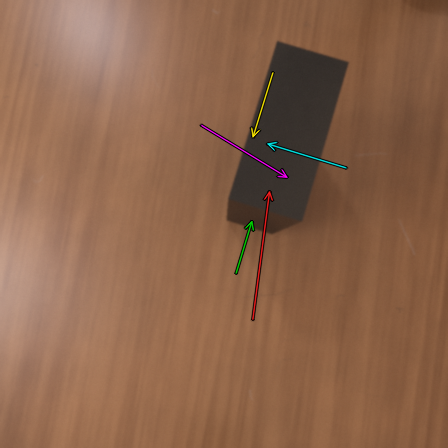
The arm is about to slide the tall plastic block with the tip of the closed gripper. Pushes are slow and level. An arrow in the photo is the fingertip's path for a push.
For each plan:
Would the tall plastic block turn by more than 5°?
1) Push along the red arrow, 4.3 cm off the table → No
